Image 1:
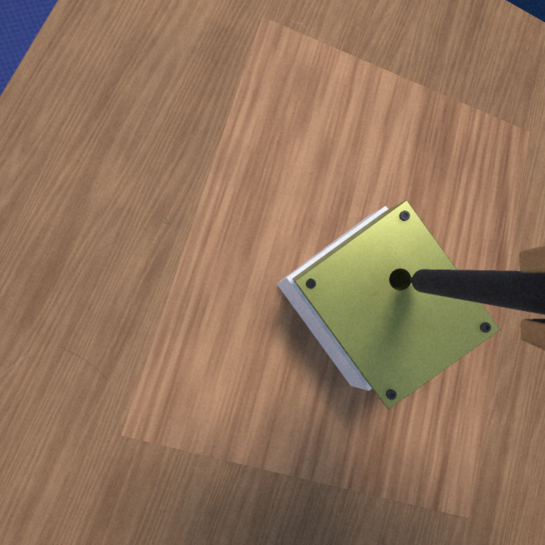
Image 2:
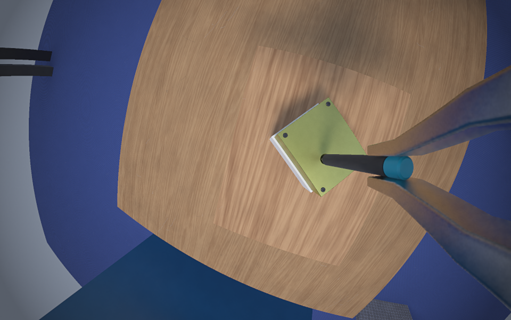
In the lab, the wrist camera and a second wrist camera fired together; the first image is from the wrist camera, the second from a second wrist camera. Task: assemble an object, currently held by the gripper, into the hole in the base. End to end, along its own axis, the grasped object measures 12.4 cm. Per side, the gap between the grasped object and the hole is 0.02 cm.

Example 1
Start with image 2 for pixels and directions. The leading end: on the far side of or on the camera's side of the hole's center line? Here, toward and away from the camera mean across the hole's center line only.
camera's side
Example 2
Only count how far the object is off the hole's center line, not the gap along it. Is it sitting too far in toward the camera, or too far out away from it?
Too far in toward the camera
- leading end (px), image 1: [410, 279]
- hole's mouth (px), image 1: [400, 279]
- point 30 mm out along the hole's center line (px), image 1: [422, 281]
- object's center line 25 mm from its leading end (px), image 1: [429, 281]
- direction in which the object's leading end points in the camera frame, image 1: [0.02, -0.01, 1.00]
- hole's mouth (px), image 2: [325, 159]
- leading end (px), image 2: [321, 159]
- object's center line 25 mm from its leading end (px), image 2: [330, 160]
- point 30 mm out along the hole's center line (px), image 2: [336, 160]
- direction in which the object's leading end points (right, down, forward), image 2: [0.02, -0.01, 1.00]
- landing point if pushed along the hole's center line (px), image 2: [321, 159]
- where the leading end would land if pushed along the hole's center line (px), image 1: [409, 279]
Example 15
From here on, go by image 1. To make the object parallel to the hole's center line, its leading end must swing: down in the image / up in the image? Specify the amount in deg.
0 degrees
